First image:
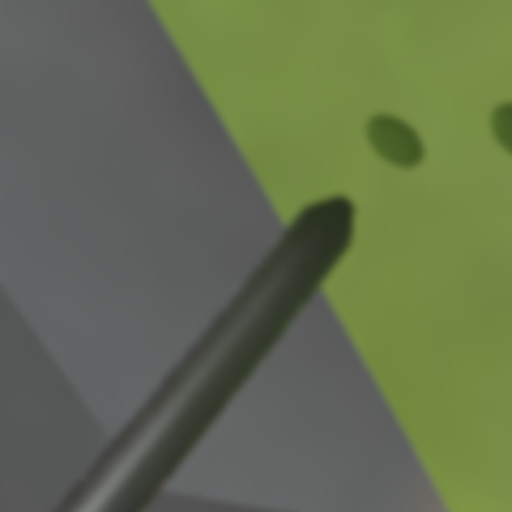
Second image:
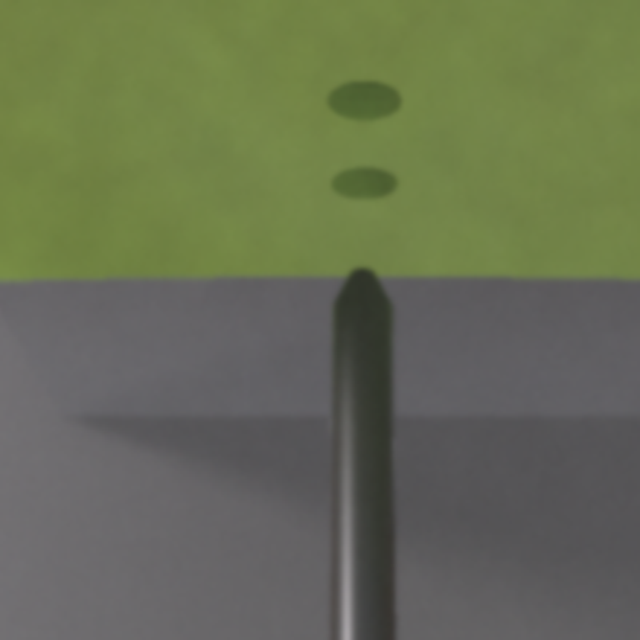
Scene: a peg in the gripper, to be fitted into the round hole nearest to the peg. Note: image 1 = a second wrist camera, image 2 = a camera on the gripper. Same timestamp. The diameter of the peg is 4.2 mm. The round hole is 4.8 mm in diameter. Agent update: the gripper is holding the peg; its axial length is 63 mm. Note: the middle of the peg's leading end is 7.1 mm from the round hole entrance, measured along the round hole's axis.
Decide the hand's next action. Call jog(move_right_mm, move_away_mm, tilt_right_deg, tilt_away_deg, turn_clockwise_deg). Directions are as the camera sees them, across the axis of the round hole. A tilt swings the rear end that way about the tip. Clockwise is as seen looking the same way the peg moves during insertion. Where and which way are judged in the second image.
jog(0.1, 0.0, 0, 0, 0)

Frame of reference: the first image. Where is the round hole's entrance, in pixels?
[394, 141]

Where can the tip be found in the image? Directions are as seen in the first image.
[344, 204]

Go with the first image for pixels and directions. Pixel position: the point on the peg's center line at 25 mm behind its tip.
[129, 473]

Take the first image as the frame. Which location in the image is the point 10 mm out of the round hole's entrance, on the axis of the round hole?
[322, 234]

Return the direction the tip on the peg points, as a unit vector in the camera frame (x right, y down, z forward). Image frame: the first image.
[0.63, -0.64, 0.44]

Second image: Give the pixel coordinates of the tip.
[362, 273]

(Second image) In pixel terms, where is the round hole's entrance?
[364, 183]

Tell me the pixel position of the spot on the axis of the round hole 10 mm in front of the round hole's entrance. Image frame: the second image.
[364, 312]

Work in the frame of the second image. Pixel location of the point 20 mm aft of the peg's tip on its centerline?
[363, 557]

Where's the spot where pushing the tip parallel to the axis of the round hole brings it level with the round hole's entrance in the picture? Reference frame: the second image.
[362, 183]

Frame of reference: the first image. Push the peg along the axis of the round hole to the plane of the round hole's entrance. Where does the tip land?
[394, 139]
